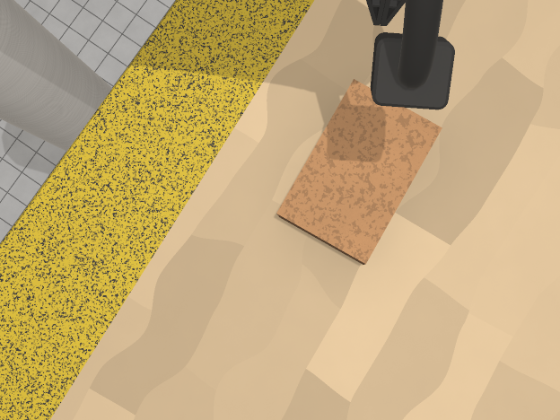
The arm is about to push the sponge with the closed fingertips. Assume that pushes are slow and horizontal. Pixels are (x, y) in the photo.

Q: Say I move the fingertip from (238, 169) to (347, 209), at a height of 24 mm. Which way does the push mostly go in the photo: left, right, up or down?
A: right

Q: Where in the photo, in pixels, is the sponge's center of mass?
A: (358, 173)

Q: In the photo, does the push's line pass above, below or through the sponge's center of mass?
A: Below it

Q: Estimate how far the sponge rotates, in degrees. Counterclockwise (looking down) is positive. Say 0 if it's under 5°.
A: 31
